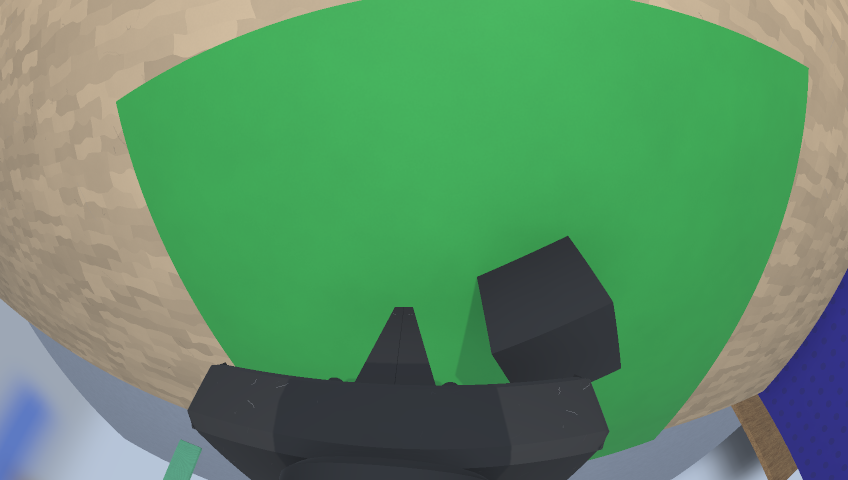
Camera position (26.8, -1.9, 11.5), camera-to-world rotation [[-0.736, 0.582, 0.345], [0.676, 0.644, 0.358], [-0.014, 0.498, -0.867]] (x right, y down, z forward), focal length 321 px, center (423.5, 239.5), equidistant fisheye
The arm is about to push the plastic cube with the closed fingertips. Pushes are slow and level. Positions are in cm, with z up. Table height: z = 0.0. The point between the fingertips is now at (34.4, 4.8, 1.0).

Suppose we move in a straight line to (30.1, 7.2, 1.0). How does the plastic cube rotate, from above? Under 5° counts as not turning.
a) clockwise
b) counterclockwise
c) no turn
a
